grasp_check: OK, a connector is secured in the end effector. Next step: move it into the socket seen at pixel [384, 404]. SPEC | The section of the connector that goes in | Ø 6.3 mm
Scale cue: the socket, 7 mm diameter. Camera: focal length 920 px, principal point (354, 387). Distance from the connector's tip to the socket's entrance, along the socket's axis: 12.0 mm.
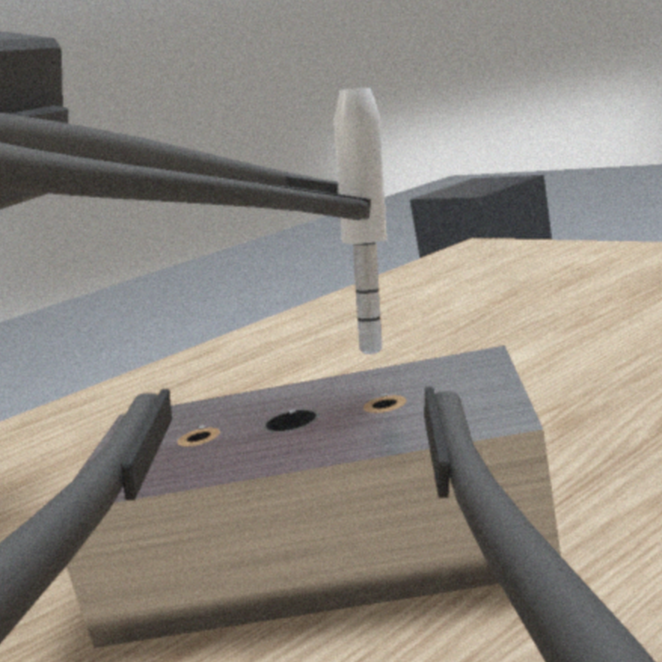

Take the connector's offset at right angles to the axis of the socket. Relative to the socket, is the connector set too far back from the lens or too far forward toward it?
Too far back from the lens, 9 mm.

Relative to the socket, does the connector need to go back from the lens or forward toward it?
Forward toward the lens, 9 mm.

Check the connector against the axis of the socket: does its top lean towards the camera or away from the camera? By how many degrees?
4 degrees away

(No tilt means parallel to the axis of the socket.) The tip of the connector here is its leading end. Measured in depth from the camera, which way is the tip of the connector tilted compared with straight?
Toward the camera

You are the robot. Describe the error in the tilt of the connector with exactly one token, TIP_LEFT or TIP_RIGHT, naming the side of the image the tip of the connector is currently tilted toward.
TIP_LEFT

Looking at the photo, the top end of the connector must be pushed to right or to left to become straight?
left

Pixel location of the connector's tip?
(370, 352)

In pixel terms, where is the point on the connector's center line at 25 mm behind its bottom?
(365, 259)

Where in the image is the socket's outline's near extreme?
(385, 408)

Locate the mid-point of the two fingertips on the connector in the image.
(375, 204)

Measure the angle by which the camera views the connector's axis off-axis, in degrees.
77

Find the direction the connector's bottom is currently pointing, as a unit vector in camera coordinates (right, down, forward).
[0.06, 0.97, 0.25]

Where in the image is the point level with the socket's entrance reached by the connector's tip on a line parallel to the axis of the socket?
(379, 393)

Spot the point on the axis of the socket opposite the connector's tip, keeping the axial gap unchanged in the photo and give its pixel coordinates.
(376, 361)

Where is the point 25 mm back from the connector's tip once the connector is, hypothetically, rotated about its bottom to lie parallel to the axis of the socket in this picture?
(353, 262)
